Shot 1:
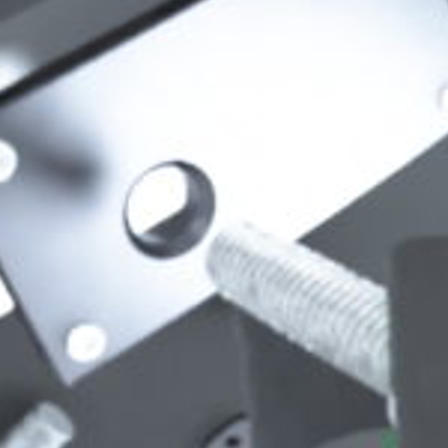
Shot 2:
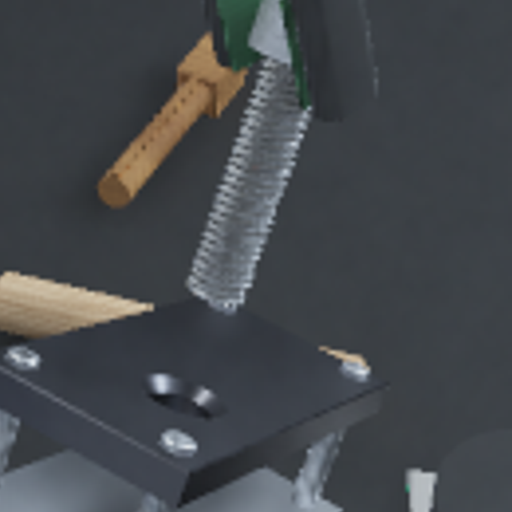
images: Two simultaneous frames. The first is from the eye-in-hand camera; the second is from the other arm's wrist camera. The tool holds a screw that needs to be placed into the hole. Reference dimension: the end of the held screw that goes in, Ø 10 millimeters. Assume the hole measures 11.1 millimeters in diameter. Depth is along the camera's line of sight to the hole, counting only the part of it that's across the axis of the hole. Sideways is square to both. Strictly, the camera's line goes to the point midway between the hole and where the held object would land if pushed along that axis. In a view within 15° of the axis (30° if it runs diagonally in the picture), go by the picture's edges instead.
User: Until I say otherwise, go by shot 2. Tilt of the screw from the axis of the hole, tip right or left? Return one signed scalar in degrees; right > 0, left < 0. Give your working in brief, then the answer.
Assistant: Tip at (214, 294)
30 mm back along its center line: (275, 119)
If it were straight, that would be at (275, 119)
The difference has a component of 0.0 px left
At about 6.5 px/mm, that's 0.0 / 6.5 = 0.0 mm
Its rear end leans asin(0.0 / 30) = 0° that way
Answer: 0

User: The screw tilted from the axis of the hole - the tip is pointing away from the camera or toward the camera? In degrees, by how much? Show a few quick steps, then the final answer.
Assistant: If it were straight, the screw would be seen about 73° from end-on
It's seen about 73° from end-on
Its rear end leans 73 - 73 = 0°
Answer: 0 degrees

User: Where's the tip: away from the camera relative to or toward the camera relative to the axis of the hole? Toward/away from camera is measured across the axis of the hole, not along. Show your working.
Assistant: Shot 2: tip at (214, 294), hole at (182, 396)
Shot 1: tip at (235, 255), hole at (171, 210)
Let g be the gap along the axis, d the offset away from shot 2's camera, and s the offset to the right in shot 2
s ≈ -0.7 mm
In shot 2 it looks 17.1 mm out along the axis: 0.94 g + 0.35 d = 17.1
In shot 1 it looks 0.7 mm across the axis (down is positive): -0.99 d + 0.13 s = 0.7
Solving: g = 18.5 mm, d = -0.8 mm
Answer: toward
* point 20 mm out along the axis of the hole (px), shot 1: (248, 257)
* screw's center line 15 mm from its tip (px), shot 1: (304, 296)
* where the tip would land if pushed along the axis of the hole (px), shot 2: (178, 396)
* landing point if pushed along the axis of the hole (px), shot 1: (164, 211)
